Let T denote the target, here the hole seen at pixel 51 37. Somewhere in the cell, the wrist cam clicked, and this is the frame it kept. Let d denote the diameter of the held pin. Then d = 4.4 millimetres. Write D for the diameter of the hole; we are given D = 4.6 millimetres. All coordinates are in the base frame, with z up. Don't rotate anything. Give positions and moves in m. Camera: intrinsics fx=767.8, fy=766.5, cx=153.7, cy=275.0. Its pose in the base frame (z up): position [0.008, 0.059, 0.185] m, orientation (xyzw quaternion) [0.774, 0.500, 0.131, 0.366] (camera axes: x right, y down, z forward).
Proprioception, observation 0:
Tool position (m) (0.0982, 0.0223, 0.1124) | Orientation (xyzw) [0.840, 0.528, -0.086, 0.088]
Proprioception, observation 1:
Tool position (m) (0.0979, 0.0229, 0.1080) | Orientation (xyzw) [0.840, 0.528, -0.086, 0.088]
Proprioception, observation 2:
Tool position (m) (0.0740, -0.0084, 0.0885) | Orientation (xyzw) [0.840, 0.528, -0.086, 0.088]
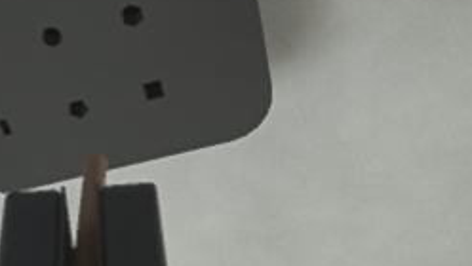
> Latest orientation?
[0.840, 0.528, -0.086, 0.088]

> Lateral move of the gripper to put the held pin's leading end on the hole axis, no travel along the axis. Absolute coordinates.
(0.0620, -0.0133, 0.0901)

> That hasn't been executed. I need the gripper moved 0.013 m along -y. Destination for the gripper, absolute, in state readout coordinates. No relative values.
(0.0740, -0.0214, 0.0885)

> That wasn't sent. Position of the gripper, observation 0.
(0.0982, 0.0223, 0.1124)
